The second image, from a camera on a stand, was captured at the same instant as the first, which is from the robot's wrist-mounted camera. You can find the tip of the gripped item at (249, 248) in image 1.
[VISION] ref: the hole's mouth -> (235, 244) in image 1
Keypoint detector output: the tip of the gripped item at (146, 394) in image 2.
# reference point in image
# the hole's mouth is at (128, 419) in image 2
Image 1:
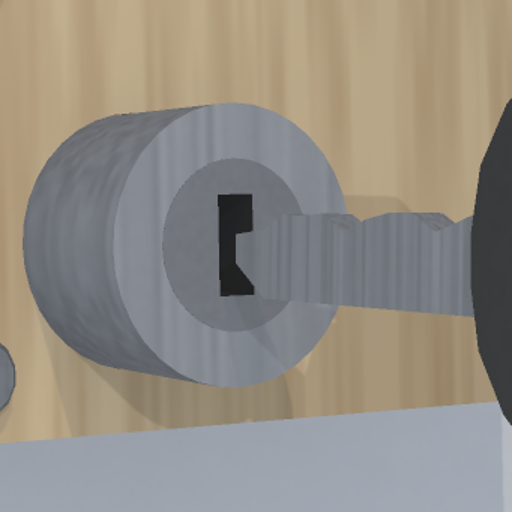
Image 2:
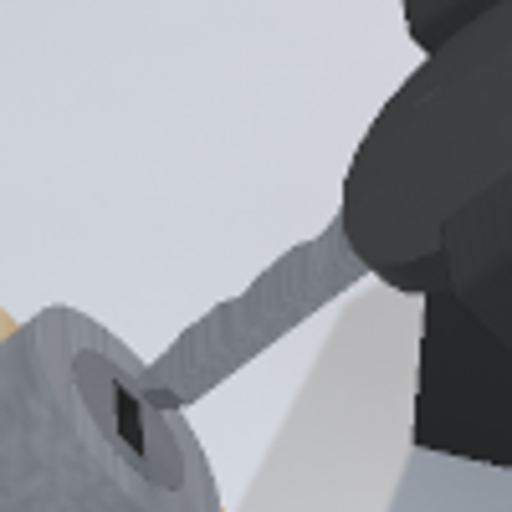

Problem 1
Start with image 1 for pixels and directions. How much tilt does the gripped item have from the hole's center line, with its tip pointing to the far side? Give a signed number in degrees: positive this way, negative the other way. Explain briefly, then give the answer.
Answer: Tip at (249, 248)
20 mm back along its center line: (482, 257)
If it were straight, that would be at (483, 257)
The difference has a component of 1.2 px to the near side
At about 13.43 px/mm, that's 1.2 / 13.43 = 0.1 mm
Its rear end leans asin(0.1 / 20) = 0° that way
Answer: 0
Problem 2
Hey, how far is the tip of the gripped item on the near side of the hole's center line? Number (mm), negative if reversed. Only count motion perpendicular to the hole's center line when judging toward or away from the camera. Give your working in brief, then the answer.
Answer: Image 1: tip at (249, 248), hole at (235, 244)
Image 2: tip at (146, 394), hole at (128, 419)
Let g be the gap along the axis, d the offset away from image 1's camera, and s the offset downward in image 1
s ≈ 0.2 mm
In image 1 it looks 0.9 mm out along the axis: 0.62 g + 0.78 d = 0.9
In image 2 it looks 2.2 mm out along the axis: 0.94 g + 0.15 d - 0.32 s = 2.2
Solving: g = 2.5 mm, d = -0.9 mm
Answer: 0.9
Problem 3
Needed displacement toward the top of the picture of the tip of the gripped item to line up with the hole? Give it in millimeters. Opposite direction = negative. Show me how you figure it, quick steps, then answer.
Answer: Tip at (249, 248), hole at (235, 244)
Gap along the axis ≈ 2.6 mm
Pushed straight in, it lands at (225, 247)
Its miss has a component of 3.3 px toward the bottom of the picture
Scale that way ≈ 13.64 px/mm
Offset = 3.3 / 13.64 = 0.2 mm
Answer: 0.2
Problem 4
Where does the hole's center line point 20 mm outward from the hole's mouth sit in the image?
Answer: (458, 252)
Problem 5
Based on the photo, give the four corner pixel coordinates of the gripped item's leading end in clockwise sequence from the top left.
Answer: (236, 234), (263, 234), (263, 263), (235, 262)
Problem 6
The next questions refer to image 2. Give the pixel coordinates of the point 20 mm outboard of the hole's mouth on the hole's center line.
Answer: (331, 269)
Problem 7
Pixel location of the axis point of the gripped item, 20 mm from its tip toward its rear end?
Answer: (349, 241)
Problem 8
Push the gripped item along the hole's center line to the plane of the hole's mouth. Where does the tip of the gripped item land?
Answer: (120, 413)
